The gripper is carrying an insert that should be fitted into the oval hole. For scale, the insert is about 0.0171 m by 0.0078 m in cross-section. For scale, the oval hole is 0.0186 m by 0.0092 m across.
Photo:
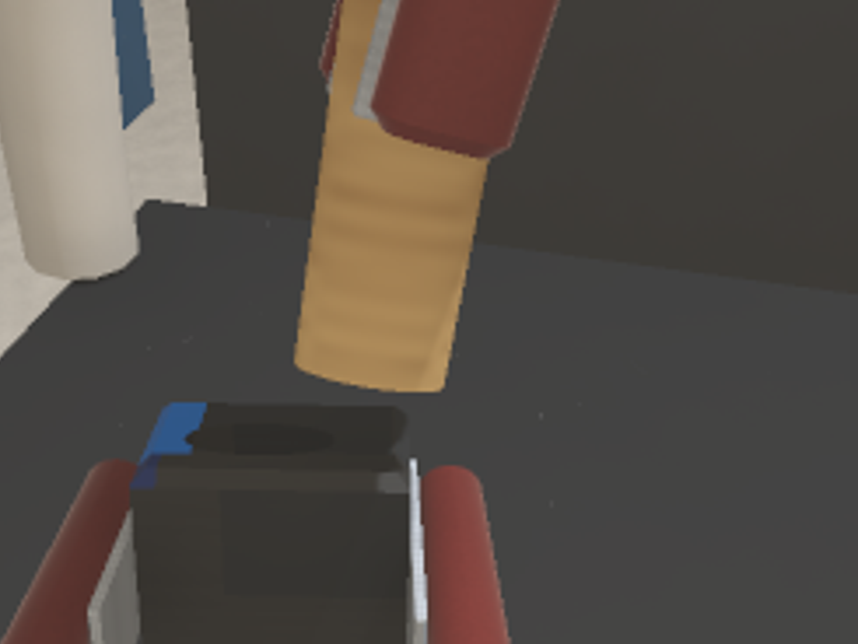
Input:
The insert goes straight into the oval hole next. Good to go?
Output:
No. Tilt the insert's rear end 7.7 degrees to the left, pivoting on its leading end. Turn it 3.1 degrees anticlockwise, as seen from its rear end. Move the insert 12.8 mm to the left and 6.6 mm further from the camera. Then guide it straight in.

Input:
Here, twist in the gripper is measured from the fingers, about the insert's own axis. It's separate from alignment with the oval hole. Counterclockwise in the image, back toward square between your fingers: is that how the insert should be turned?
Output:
Yes
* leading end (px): (368, 374)
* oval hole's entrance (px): (260, 438)
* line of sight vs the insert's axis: 67.9 degrees
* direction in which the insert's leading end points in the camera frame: [-0.15, 0.89, 0.44]
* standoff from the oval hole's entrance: 11.1 mm
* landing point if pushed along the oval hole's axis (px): (367, 462)
